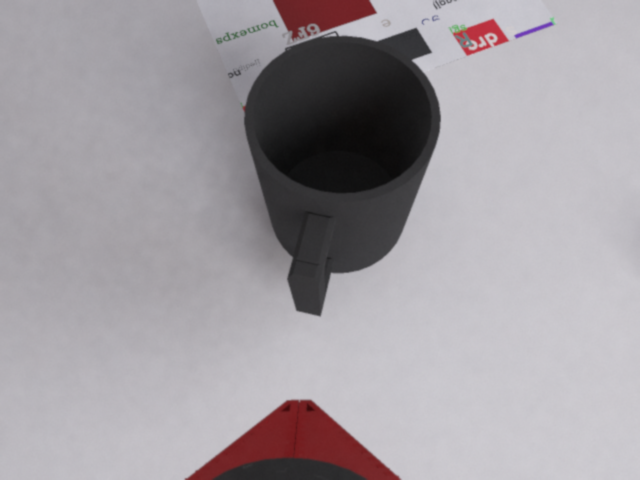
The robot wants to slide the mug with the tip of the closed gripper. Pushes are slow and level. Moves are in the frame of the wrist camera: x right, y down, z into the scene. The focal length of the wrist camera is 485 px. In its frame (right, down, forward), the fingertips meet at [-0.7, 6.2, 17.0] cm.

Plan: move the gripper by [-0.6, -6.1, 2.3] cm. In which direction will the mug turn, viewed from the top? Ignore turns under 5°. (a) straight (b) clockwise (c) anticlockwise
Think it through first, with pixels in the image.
The push goes from [299, 415] to [287, 241].
In the image, it goes mostly up.
The center of mass is at [336, 186]. Projected to the push's height, it's at [337, 156].
The push's line passes left of the center of mass.
Pushing up, left of the center of mass, turns it clockwise.
Answer: b
